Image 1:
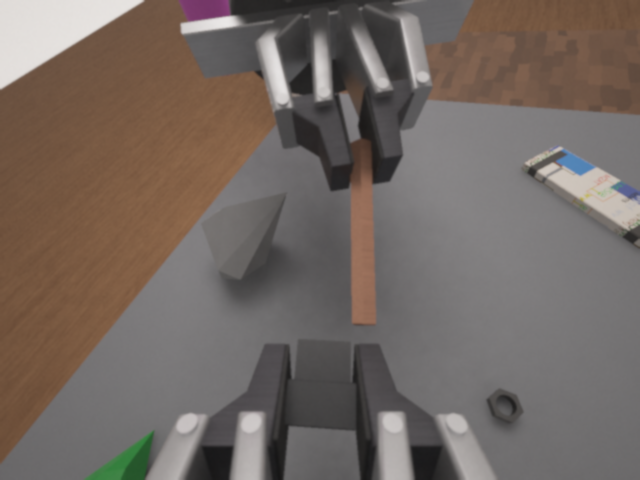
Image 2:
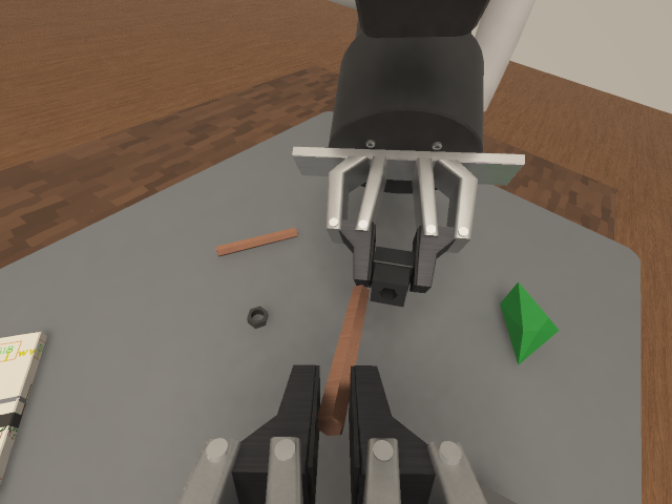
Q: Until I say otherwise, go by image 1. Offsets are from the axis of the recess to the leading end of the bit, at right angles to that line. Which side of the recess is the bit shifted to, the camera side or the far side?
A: The camera side, 4.7 mm.

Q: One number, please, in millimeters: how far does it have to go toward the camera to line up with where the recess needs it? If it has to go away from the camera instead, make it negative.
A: -4.7 mm

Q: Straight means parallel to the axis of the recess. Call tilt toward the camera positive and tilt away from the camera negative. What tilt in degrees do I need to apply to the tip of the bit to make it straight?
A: +15°

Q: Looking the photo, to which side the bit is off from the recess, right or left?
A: Right
